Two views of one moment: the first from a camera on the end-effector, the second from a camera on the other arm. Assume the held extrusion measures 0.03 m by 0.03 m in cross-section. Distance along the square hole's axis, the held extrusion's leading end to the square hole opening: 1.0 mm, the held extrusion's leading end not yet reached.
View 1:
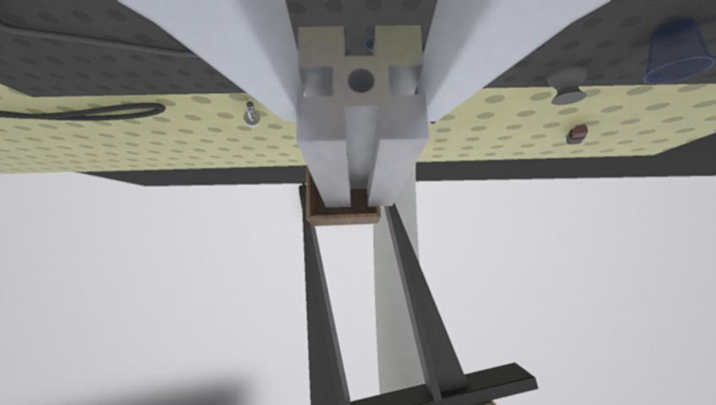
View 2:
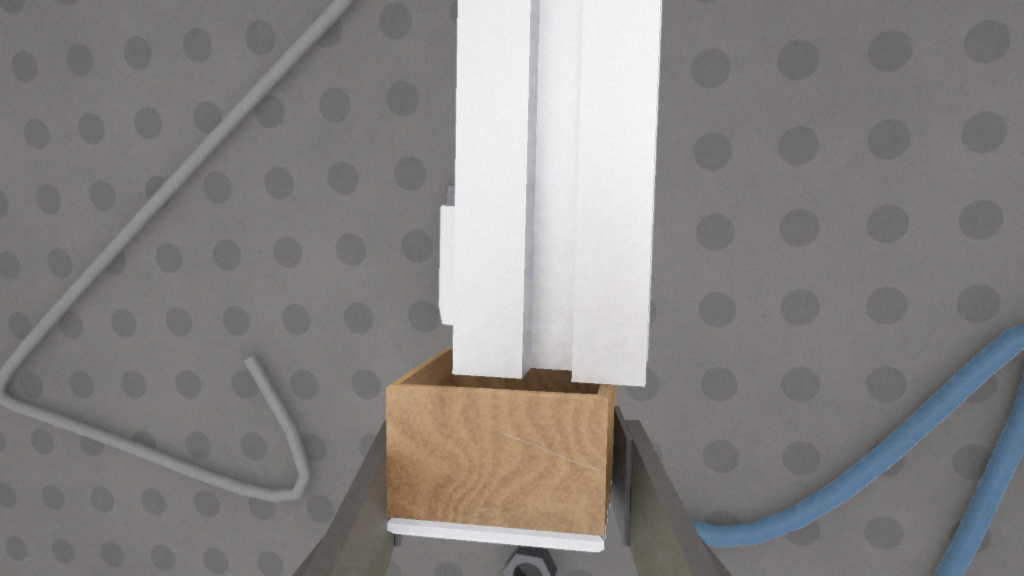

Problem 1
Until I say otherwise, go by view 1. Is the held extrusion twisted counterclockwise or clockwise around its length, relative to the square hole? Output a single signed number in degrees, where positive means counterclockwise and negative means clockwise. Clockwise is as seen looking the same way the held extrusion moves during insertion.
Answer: -1
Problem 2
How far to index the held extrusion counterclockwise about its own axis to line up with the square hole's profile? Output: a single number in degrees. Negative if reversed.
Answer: 1
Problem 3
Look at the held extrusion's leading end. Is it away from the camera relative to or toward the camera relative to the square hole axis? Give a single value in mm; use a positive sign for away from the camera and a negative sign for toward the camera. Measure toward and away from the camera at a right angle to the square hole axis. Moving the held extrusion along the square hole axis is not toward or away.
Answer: 3
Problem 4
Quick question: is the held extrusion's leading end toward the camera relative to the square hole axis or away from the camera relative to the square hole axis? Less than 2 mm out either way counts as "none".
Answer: Away
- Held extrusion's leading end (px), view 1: (358, 174)
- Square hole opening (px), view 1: (342, 182)
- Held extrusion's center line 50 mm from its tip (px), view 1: (359, 127)
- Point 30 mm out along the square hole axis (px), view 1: (338, 160)
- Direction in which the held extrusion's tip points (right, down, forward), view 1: [-0.01, 0.21, 0.98]
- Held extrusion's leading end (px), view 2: (559, 361)
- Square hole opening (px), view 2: (513, 368)
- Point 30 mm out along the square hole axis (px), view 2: (516, 193)
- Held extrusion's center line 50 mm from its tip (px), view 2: (567, 67)
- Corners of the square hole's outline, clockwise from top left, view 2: (399, 383), (450, 349), (608, 356), (597, 394)
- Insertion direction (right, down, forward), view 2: [-0.01, 1.00, 0.10]
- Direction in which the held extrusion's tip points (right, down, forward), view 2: [-0.02, 0.99, 0.10]
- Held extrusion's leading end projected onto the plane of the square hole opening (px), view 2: (559, 367)
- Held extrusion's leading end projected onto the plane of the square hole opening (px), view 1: (358, 175)
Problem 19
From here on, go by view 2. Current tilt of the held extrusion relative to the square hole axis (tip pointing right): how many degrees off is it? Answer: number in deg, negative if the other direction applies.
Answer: 0
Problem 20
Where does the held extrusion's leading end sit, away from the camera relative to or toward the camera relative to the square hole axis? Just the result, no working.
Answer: Away
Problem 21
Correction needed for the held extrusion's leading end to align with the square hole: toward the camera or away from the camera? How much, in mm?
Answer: Toward, 2 mm
